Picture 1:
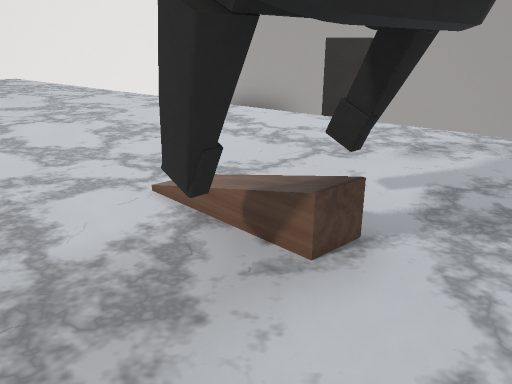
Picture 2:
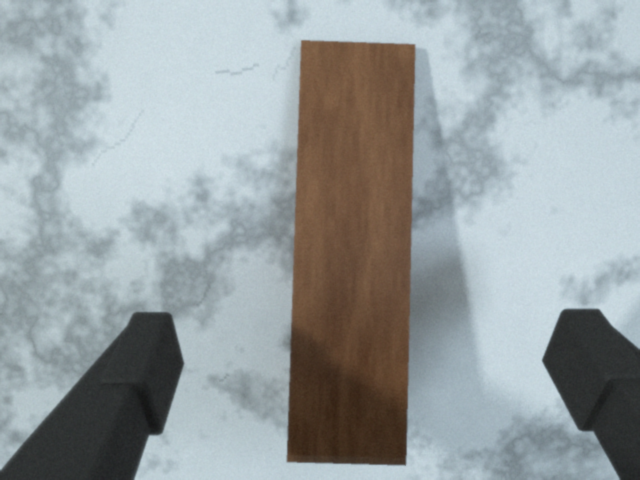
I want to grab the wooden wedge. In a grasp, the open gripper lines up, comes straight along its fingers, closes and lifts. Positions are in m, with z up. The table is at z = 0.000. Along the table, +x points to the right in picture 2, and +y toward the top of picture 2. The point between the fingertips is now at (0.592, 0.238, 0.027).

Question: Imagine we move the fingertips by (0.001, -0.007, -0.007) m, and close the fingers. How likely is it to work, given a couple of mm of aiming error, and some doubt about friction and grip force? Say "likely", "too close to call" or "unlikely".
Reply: too close to call
